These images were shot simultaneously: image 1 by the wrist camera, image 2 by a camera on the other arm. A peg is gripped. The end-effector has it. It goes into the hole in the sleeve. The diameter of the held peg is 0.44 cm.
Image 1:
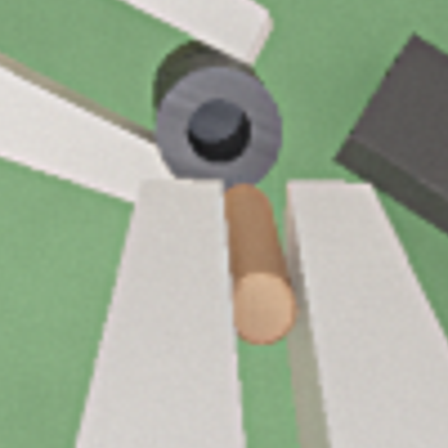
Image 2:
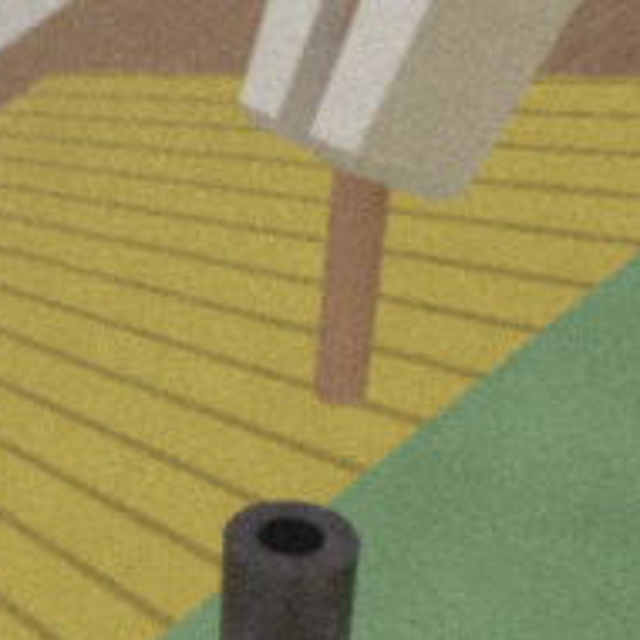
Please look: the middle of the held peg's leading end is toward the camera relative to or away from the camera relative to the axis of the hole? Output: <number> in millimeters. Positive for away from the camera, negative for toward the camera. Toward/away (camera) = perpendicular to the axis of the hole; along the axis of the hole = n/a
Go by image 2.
+4
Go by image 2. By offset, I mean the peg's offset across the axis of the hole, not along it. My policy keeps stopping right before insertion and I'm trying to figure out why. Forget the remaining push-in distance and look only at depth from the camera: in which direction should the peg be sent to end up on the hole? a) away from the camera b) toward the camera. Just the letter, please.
b
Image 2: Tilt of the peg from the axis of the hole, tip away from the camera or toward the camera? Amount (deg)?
2° away
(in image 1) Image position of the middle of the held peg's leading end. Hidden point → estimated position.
(244, 210)
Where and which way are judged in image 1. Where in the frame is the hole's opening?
(219, 131)
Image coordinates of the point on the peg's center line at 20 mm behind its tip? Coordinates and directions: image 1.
(253, 265)
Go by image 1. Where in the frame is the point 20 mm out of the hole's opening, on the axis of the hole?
(232, 169)
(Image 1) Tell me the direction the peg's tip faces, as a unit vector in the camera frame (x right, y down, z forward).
[0.07, 0.03, 1.00]
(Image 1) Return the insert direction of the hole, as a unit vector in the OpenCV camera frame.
[0.03, 0.02, 1.00]
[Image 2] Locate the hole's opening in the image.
(291, 536)
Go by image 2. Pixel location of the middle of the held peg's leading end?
(339, 395)
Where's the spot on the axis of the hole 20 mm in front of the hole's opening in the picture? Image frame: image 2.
(305, 317)
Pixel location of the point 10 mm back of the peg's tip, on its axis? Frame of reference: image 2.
(350, 282)
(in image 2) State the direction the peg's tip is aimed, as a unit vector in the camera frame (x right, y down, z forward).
[-0.02, 0.87, 0.50]
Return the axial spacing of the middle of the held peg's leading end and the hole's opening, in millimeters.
12
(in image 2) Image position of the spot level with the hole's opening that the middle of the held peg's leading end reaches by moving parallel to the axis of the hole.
(329, 513)
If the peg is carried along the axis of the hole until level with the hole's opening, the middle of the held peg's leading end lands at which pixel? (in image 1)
(236, 185)
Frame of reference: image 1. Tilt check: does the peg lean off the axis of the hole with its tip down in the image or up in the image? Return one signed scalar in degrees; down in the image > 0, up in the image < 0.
0
